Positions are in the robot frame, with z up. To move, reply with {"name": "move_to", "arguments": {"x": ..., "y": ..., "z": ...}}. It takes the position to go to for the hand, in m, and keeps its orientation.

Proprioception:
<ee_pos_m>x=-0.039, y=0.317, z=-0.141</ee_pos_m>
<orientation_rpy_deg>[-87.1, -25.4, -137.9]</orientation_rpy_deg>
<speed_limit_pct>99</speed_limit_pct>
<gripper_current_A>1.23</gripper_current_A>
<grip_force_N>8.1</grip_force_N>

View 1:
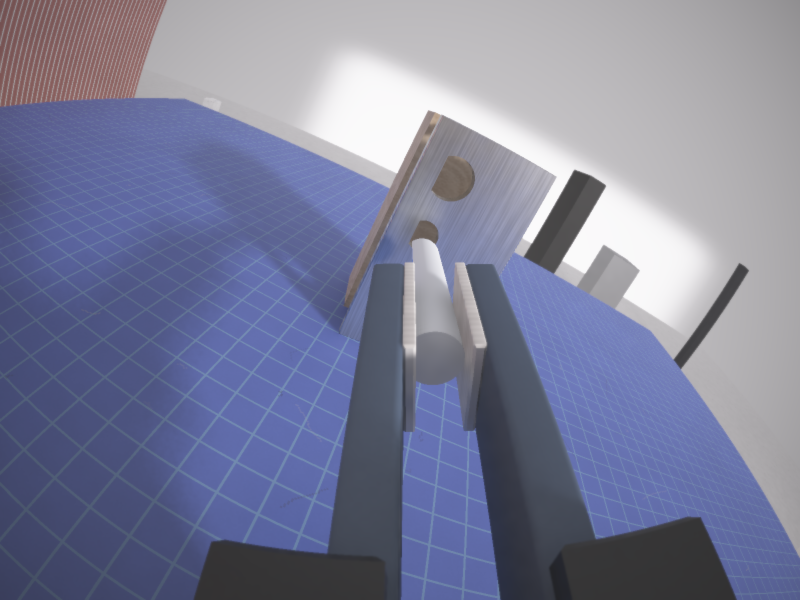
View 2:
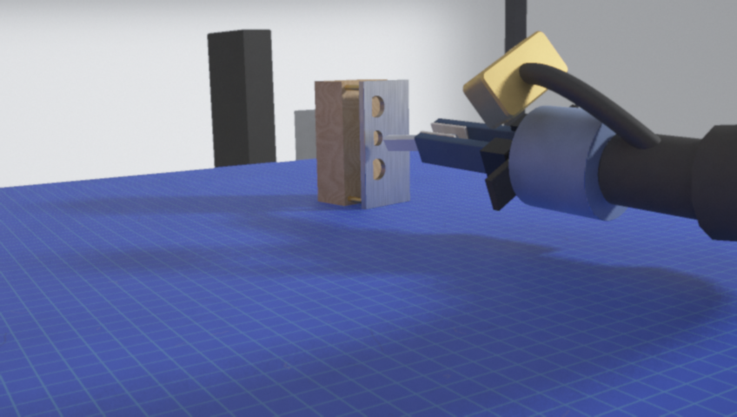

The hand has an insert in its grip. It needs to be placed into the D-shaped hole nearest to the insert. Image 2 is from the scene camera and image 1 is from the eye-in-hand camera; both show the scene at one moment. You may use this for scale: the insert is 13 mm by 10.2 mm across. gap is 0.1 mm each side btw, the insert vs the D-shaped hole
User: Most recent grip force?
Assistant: 8.1 N
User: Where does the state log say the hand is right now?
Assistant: x=-0.039, y=0.317, z=-0.141
